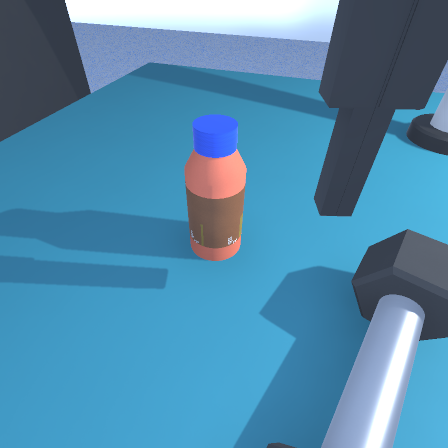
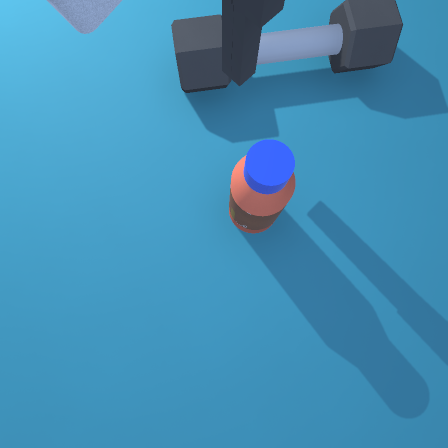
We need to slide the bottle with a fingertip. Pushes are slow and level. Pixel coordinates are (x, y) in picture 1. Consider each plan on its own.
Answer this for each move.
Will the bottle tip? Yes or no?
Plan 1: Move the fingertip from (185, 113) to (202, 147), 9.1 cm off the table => Yes
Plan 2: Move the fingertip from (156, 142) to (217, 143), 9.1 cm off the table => Yes
